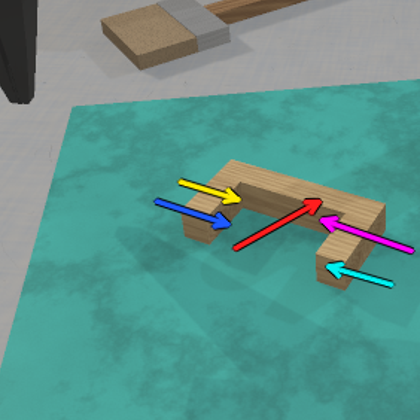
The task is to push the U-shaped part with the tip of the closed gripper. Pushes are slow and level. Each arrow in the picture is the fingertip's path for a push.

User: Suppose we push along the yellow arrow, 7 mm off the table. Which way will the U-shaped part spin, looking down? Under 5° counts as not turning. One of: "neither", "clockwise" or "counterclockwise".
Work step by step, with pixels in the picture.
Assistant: The push goes from (180, 181) to (237, 199).
In the picture, it goes mostly right.
The center of mass is at (290, 213).
The push's line passes through the center of mass.
Pushing right, through the center of mass, slides it with almost no turn.
Answer: neither
